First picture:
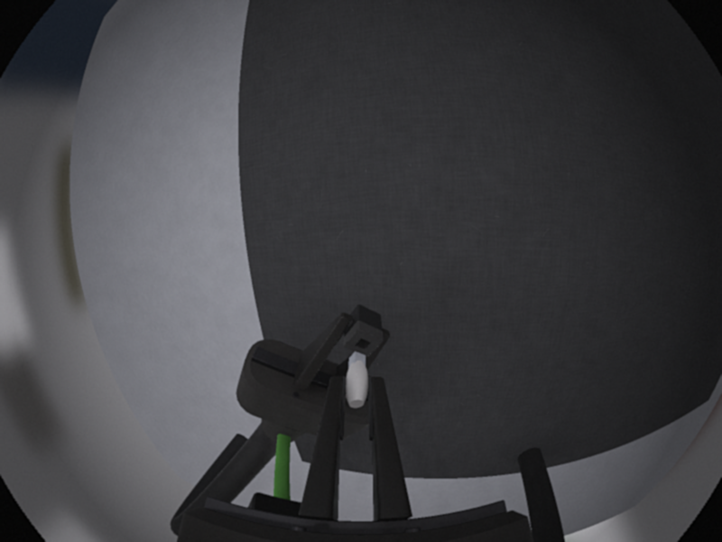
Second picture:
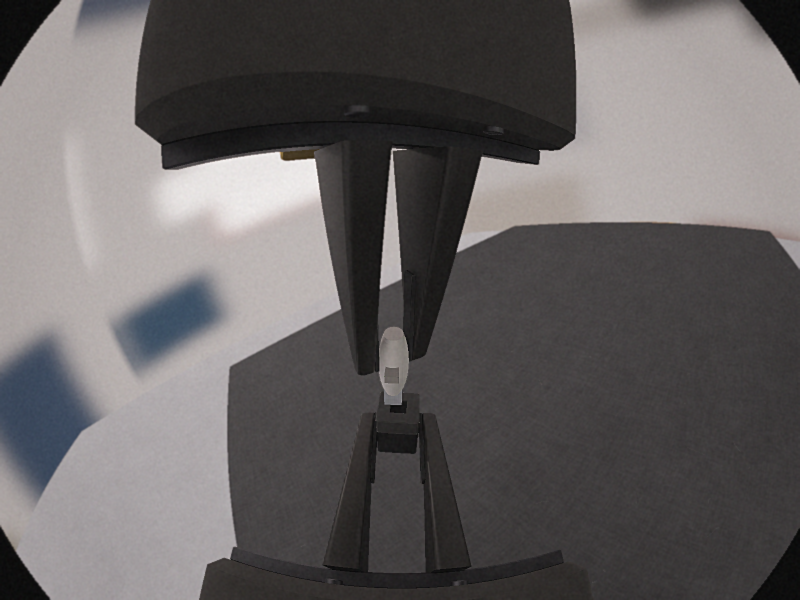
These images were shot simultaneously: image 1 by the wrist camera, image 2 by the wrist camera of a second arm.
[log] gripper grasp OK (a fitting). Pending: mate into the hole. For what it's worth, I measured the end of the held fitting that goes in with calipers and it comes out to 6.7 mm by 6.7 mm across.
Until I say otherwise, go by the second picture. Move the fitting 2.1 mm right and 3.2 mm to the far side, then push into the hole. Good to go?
Yes. It's already straight, so go ahead.
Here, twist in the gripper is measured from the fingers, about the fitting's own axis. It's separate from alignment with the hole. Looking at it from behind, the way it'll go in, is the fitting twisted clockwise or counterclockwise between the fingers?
clockwise
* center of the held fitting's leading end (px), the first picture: [357, 356]
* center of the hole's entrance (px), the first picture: [363, 344]
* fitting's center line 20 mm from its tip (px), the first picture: [356, 385]
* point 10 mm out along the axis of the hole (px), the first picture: [363, 356]
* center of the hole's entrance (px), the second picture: [398, 406]
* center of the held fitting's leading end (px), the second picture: [393, 399]
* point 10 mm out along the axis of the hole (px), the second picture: [398, 390]
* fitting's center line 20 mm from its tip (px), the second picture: [393, 360]
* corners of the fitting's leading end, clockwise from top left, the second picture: [385, 392], [402, 393], [401, 405], [384, 404]
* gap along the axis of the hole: 8.1 mm
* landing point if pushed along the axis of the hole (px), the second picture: [393, 412]
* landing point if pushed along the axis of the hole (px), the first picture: [357, 346]
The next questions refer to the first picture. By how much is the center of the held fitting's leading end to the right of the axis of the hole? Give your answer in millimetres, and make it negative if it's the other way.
-3.4
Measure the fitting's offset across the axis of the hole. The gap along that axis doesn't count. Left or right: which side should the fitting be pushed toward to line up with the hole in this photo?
right
